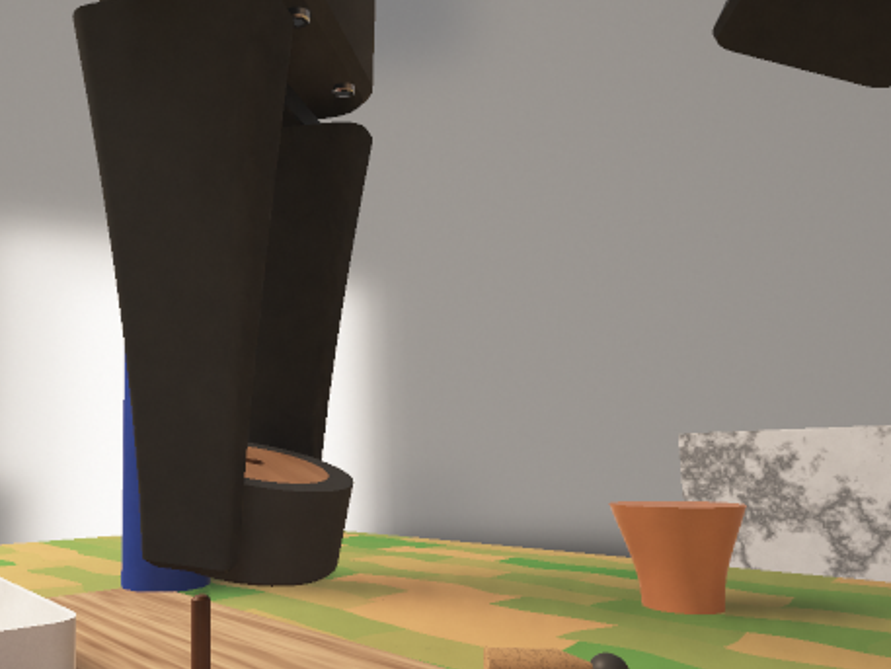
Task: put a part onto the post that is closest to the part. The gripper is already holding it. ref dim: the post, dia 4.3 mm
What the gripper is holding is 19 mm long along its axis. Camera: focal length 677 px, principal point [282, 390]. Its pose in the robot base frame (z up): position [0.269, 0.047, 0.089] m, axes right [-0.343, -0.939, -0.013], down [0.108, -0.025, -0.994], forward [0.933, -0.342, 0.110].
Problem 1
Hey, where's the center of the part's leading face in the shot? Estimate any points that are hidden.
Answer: [239, 546]

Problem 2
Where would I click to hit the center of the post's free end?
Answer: [201, 595]

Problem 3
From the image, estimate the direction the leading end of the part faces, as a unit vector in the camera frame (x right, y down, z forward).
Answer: [-0.18, 0.98, 0.10]

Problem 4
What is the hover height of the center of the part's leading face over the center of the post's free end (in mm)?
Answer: 10.9

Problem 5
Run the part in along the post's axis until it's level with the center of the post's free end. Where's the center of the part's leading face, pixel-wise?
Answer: [239, 597]

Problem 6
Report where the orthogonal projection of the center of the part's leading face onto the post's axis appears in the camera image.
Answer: [201, 545]

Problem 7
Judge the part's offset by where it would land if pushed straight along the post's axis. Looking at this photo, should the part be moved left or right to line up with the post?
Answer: It should be moved left.

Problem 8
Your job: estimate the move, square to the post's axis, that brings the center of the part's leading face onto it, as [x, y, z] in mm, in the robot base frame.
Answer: [6.0, 7.2, 0.0]

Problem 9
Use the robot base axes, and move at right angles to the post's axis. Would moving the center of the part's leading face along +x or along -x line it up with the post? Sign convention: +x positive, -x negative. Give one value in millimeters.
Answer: +6.0

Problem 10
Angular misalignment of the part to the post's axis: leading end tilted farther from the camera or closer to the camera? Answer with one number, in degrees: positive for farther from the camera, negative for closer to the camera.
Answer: +12.9

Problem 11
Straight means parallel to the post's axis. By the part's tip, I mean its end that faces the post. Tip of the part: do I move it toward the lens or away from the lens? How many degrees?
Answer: Toward the lens, 12.9°

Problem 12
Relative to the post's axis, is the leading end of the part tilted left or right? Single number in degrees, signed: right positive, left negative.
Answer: -9.9

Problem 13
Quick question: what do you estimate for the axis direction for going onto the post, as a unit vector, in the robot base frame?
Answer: [0.00, 0.00, -1.00]

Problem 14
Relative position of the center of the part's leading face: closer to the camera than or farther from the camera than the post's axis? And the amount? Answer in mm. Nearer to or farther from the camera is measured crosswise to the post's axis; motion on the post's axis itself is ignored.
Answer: Hard to tell from this view: somewhere between 12.0 mm closer and 2.0 mm closer. I'd look again from closer, or from another side.

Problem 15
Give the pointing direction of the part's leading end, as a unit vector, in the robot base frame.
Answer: [0.26, 0.11, -0.96]
